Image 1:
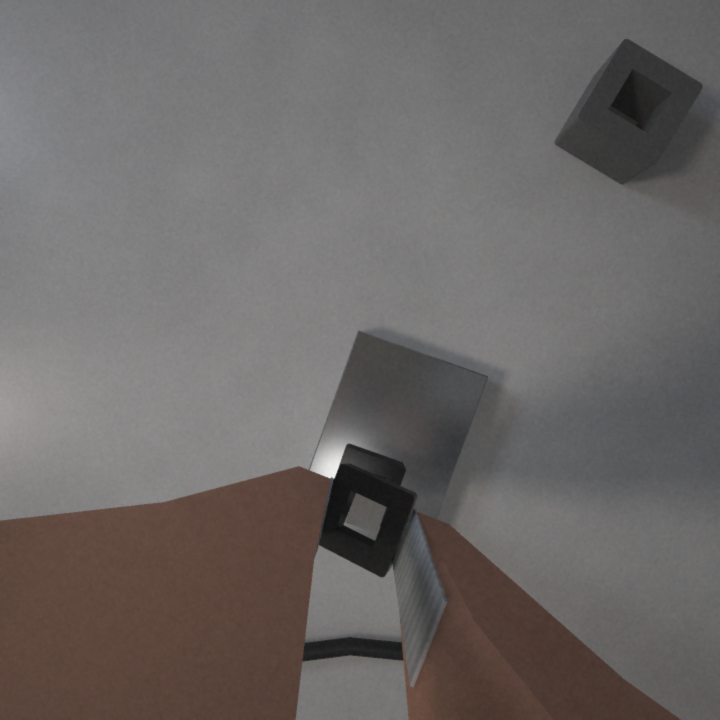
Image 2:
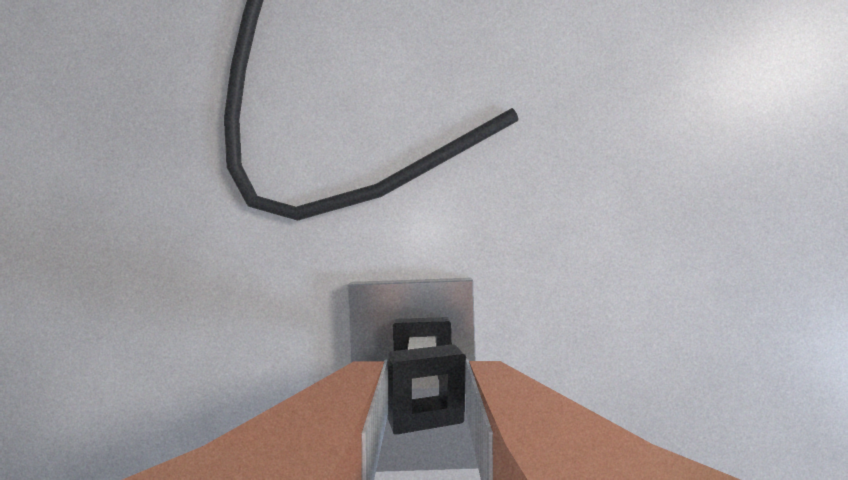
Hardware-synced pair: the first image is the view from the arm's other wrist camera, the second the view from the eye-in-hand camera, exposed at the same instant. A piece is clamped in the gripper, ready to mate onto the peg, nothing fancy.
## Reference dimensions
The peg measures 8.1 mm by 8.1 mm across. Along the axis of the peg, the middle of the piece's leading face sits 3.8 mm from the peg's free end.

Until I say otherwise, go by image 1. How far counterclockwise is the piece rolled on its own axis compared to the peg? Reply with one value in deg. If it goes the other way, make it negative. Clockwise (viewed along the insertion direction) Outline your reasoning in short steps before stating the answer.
Across its leading end, its midline runs from (333, 498) to (404, 532)
Matched to the peg, that would run from (332, 499) to (404, 531)
So it's rolled about 2° clockwise
So: -2
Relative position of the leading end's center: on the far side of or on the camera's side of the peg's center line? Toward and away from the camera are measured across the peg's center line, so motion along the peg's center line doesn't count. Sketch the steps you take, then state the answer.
Image 1: leading end at (367, 515), peg at (366, 512)
Image 2: leading end at (422, 381), peg at (422, 373)
Let g be the gap along the axis, d the offset away from image 1's camera, and s the offset to the right in image 1
s ≈ 0.2 mm
In image 1 it looks 0.6 mm out along the axis: 0.34 g + 0.94 d = 0.6
In image 2 it looks 2.0 mm out along the axis: 0.33 g - 0.86 d + 0.4 s = 2.0
Solving: g = 3.9 mm, d = -0.8 mm
So: Camera's side
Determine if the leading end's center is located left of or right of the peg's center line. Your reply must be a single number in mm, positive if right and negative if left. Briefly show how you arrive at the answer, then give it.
Leading end at (367, 515), peg at (366, 512)
Gap along the axis ≈ 3.8 mm
Pushed straight on, it lands at (367, 509)
Its miss has a component of 1.0 px right
Scale that way ≈ 4.16 px/mm
Offset = 1.0 / 4.16 = 0.2 mm
So: 0.2
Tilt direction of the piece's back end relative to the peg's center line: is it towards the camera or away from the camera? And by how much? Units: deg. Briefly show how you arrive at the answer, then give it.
Leading end at (367, 515)
10 mm back along its center line: (357, 520)
If it were straight, that would be at (368, 532)
The difference has a component of 10.8 px towards the camera
At about 4.73 px/mm, that's 10.8 / 4.73 = 2.3 mm
Its back end leans asin(2.3 / 10) = 13° that way, so its leading end points away from the camera
So: Towards, 13°
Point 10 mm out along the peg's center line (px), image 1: (367, 528)
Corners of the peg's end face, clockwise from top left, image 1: (356, 491), (388, 502), (376, 533), (345, 522)
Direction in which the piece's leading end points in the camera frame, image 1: [0.23, 0.21, 0.95]
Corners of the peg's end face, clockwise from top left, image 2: (406, 358), (437, 357), (438, 387), (407, 388)
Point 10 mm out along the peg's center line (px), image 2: (421, 387)
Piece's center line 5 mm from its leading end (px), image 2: (428, 390)
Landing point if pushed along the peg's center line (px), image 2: (422, 376)
